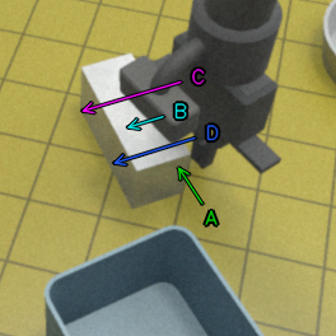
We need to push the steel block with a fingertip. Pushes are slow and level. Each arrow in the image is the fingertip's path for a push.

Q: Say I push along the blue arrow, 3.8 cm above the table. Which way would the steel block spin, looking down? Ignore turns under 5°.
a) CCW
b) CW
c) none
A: b
